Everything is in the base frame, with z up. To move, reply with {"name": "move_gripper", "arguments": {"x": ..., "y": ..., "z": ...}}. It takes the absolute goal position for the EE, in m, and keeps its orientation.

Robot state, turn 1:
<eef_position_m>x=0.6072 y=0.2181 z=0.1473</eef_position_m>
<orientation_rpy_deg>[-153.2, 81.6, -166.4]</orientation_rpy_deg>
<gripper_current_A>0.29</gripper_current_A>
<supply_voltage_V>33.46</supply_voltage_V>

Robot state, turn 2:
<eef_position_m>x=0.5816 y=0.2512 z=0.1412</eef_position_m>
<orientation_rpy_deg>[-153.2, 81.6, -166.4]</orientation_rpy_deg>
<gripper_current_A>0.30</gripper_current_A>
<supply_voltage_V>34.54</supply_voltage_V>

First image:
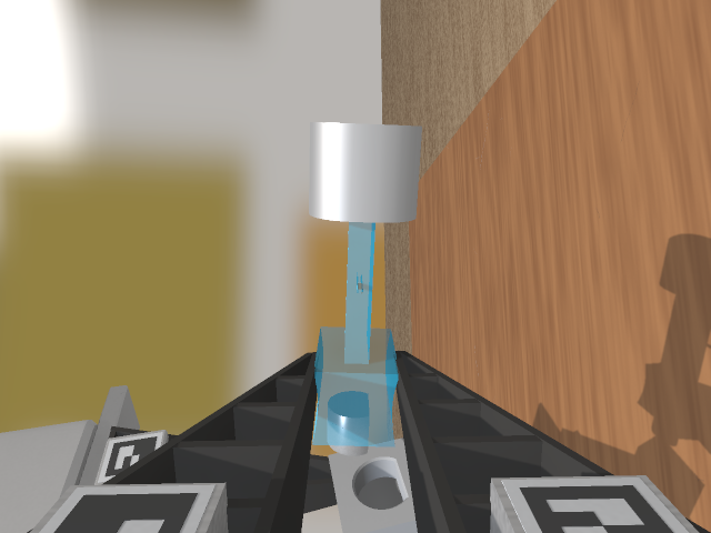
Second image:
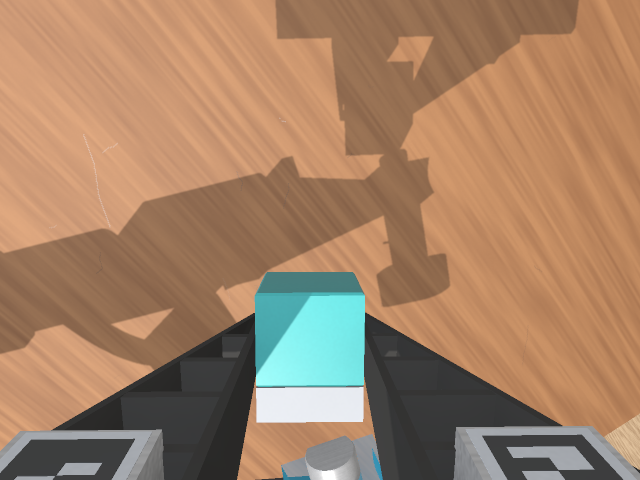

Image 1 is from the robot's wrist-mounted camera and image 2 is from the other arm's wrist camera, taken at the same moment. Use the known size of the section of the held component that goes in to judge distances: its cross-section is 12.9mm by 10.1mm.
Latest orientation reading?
[-153.2, 81.6, -166.4]
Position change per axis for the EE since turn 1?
x=-0.0256 y=0.0331 z=-0.0061
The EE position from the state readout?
x=0.5816 y=0.2512 z=0.1412
